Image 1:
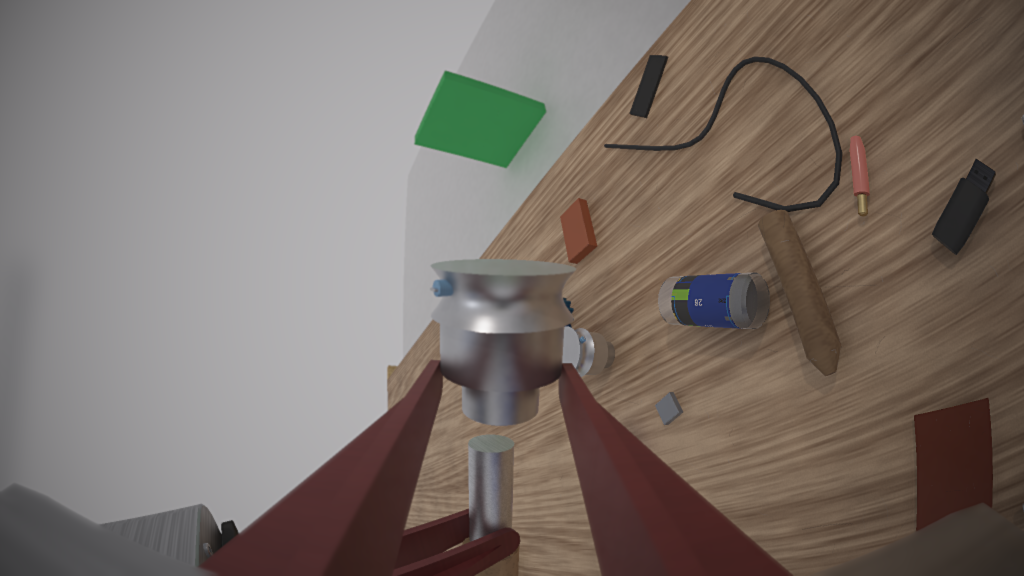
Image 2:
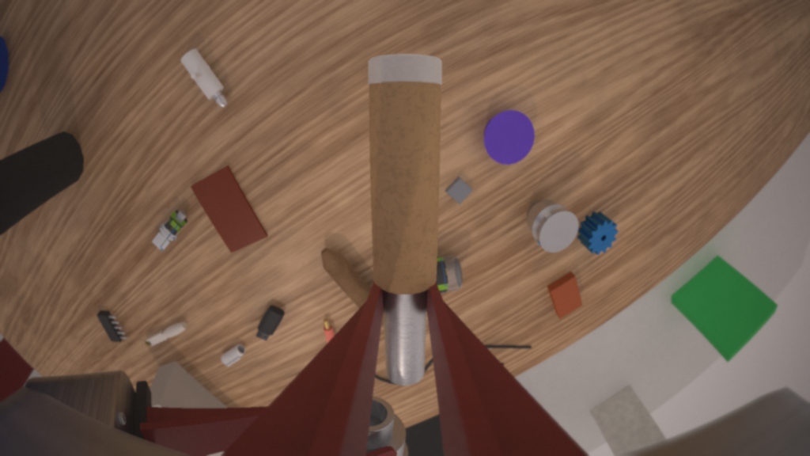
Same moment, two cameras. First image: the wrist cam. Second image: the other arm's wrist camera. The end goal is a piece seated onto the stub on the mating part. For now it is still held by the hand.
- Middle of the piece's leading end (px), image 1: (500,409)
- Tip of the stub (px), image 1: (491,443)
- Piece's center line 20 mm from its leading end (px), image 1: (501,342)
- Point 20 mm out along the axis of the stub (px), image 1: (491,386)
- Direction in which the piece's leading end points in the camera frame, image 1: [-0.03, 0.99, 0.16]
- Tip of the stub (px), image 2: (405,372)
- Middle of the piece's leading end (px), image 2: (368,412)
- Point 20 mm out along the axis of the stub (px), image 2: (405,404)
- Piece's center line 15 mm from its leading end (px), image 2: (367,434)
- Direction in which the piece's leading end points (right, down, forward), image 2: [0.08, -0.96, -0.28]
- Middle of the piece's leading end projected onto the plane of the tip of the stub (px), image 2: (365,383)
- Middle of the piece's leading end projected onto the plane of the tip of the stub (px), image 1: (499,465)
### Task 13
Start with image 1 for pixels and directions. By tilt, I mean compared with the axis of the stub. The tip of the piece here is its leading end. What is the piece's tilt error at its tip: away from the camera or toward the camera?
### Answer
The tip is off by 6° away from the camera.
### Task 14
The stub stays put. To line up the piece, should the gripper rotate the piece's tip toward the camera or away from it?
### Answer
Rotate the tip 6° toward the camera.
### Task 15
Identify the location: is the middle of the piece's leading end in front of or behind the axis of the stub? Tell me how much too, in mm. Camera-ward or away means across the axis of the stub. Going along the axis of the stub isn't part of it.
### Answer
16.5 mm in front
